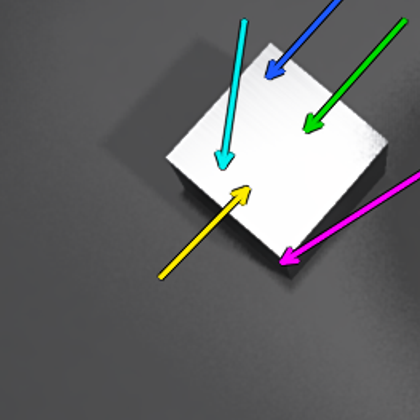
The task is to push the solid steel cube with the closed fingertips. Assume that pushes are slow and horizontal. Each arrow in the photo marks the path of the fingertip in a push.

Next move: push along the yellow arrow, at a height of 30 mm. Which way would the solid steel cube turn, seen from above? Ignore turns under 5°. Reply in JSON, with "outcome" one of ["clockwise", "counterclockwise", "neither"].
{"outcome": "neither"}
